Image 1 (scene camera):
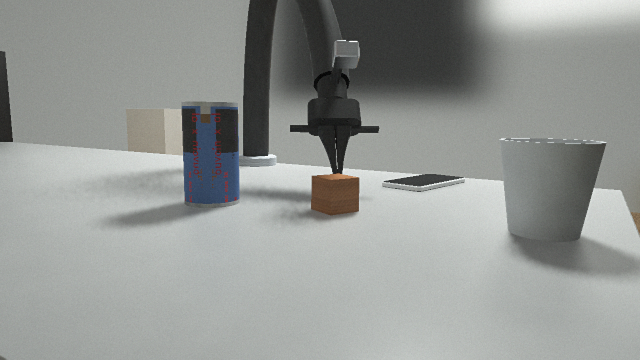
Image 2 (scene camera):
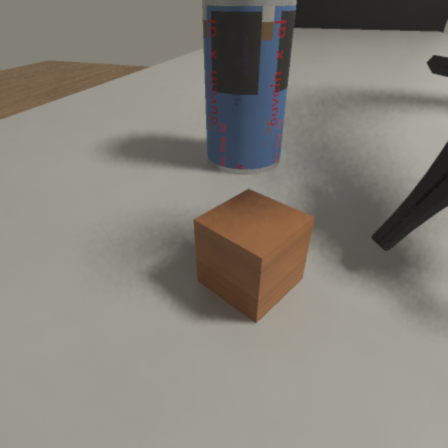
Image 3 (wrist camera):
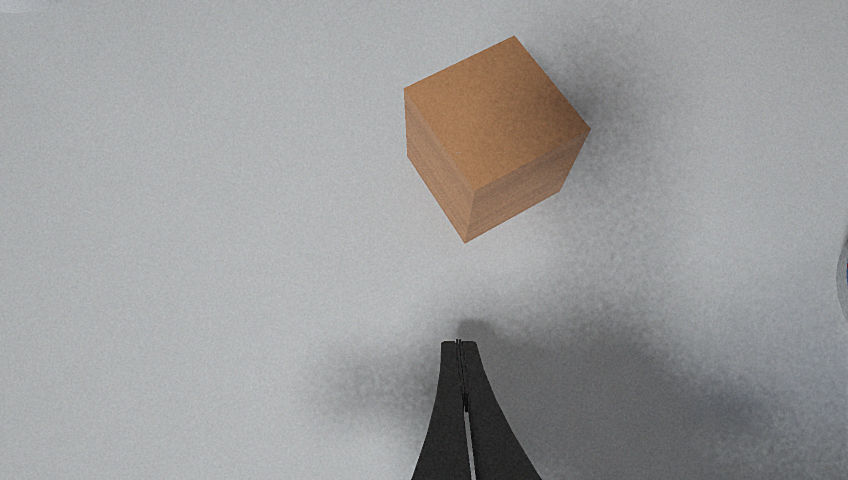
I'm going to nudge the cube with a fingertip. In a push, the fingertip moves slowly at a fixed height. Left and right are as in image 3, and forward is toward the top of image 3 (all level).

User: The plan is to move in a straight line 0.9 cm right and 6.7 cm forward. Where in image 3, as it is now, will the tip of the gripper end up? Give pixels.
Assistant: (480, 144)

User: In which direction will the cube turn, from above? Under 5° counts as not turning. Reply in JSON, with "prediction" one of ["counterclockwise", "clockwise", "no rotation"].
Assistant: {"prediction": "clockwise"}

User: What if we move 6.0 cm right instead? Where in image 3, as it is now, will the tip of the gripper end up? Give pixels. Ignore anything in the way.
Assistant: (670, 348)
